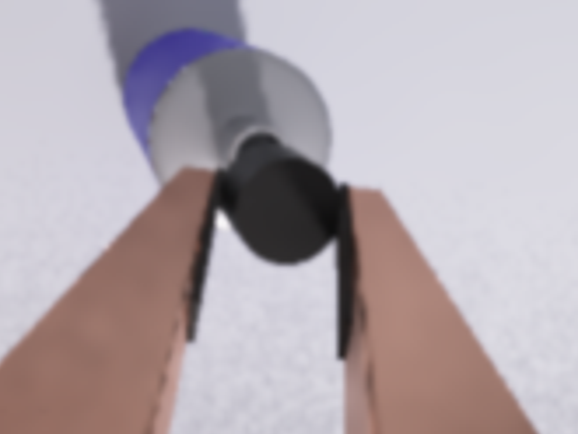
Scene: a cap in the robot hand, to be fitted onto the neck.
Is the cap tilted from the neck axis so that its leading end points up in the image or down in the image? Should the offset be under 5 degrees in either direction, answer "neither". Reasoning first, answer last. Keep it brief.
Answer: Leading end at (268, 193)
10 mm back along its center line: (282, 206)
If it were straight, that would be at (281, 206)
The difference has a component of 0.3 px down in the image
At about 5.93 px/mm, that's 0.3 / 5.93 = 0.1 mm
Its back end leans asin(0.1 / 10) = 1° that way, so its leading end points up in the image
=> neither

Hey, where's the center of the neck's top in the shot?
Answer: (260, 157)

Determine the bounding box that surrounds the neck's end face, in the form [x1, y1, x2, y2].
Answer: [229, 125, 292, 188]

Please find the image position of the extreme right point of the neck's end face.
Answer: (292, 156)

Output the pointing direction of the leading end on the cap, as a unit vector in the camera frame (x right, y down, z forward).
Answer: [-0.23, -0.10, 0.97]

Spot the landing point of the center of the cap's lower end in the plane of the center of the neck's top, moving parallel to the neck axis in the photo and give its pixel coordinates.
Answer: (245, 170)
